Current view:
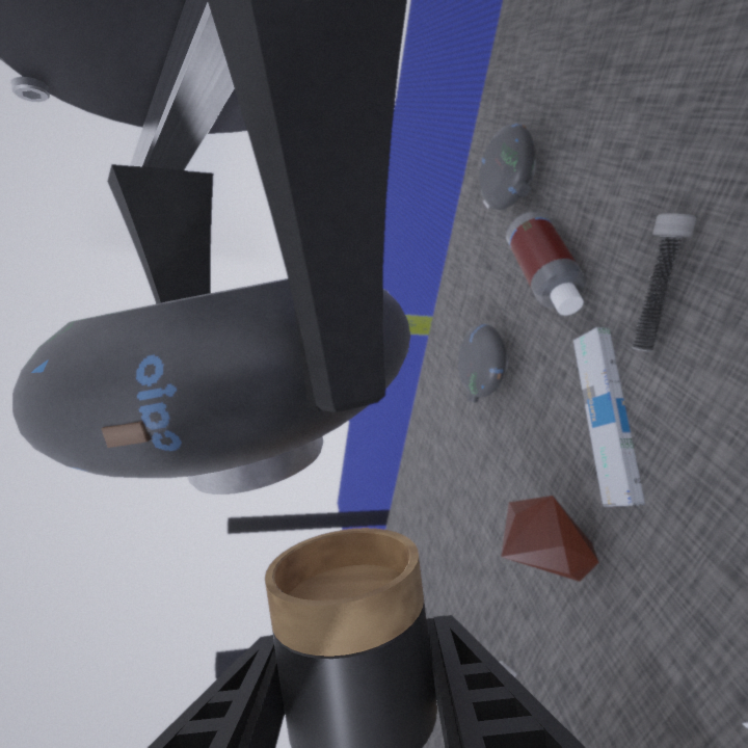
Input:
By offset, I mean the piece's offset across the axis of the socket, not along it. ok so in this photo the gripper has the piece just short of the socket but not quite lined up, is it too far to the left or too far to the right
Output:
too far to the left
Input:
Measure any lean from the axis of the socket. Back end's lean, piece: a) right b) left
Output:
b
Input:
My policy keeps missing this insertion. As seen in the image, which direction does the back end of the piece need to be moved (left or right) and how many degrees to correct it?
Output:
Right, 5 degrees
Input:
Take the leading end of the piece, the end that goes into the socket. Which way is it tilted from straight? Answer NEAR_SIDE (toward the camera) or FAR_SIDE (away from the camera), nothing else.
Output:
FAR_SIDE
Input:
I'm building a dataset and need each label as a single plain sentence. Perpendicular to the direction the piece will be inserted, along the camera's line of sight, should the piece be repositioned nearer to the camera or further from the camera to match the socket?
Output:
It should be repositioned further from the camera.
